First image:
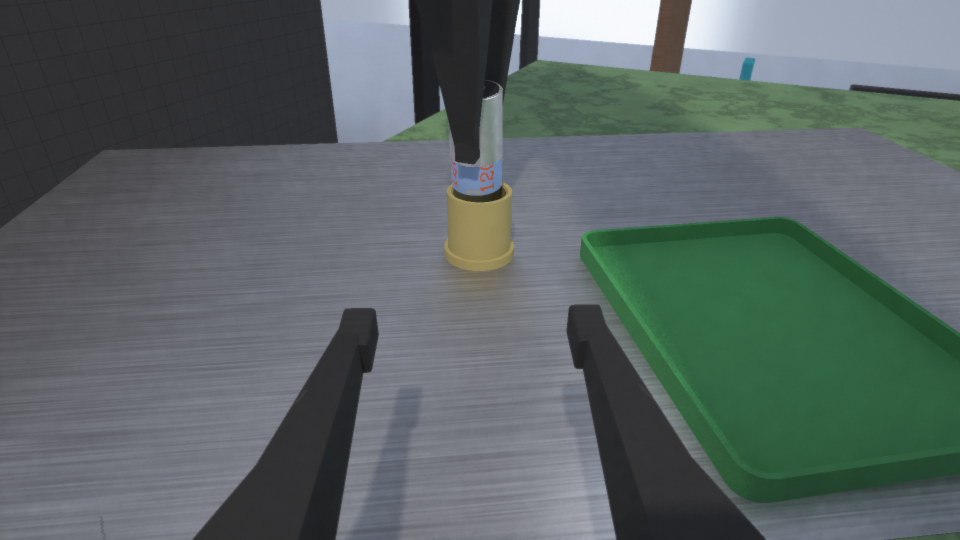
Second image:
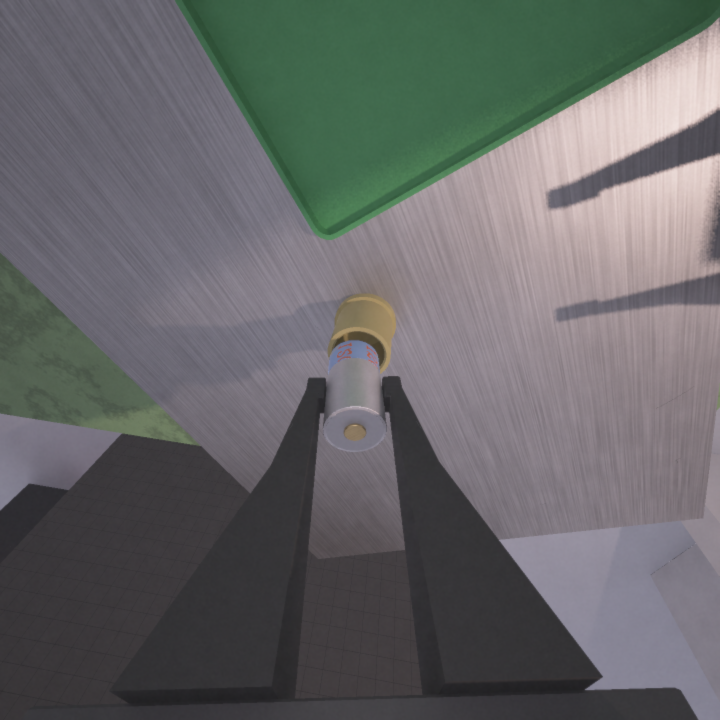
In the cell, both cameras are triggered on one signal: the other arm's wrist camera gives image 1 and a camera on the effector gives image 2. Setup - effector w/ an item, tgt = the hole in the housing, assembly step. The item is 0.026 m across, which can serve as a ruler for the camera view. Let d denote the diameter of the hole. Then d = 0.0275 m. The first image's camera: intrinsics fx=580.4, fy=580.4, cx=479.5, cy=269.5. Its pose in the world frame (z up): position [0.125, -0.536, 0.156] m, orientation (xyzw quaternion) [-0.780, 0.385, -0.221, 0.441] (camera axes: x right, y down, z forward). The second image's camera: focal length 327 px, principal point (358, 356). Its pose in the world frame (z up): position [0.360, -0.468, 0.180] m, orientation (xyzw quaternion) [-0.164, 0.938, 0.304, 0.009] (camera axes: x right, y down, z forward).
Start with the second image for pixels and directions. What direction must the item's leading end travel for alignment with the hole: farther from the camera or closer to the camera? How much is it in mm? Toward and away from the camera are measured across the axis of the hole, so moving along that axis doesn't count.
closer, 2.5 mm

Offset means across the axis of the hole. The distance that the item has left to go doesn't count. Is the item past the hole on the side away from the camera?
Yes

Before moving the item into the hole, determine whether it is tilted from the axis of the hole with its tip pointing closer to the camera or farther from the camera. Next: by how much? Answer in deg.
farther, 3°

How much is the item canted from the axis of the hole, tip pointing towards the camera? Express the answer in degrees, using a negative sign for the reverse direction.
-3

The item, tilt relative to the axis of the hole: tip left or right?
left
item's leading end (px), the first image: (477, 183)
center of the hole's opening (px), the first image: (479, 190)
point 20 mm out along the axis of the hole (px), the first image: (479, 153)
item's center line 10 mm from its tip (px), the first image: (476, 165)
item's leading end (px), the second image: (353, 360)
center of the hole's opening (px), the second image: (358, 354)
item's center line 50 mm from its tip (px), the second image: (354, 431)
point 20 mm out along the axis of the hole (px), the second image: (353, 378)
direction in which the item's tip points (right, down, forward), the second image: [-0.02, -0.55, 0.83]
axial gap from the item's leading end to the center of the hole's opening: 2.9 mm
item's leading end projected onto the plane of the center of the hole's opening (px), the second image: (354, 357)
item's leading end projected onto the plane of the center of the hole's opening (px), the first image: (477, 188)
